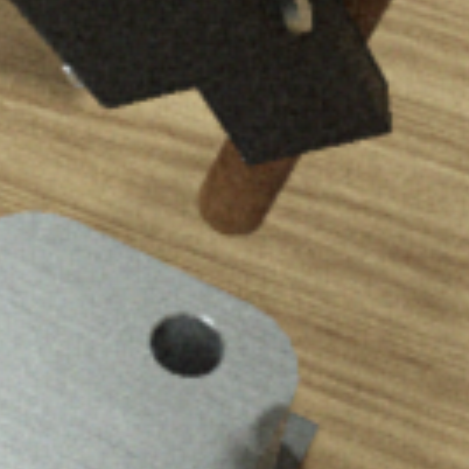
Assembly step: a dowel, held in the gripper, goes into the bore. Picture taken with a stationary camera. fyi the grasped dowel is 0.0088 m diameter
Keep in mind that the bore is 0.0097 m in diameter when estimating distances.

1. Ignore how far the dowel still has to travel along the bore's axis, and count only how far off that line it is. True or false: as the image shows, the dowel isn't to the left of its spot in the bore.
True

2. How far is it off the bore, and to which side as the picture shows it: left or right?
2 mm to the right

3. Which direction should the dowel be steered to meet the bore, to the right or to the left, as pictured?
It should be steered to the left.

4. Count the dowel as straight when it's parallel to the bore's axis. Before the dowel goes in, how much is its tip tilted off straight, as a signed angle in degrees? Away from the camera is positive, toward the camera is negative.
+10°

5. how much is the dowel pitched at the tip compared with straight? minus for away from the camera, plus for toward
-10°

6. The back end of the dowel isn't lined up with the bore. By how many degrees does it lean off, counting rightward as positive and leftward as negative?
+8°

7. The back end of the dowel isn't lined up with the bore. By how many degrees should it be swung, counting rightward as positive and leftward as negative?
-8°
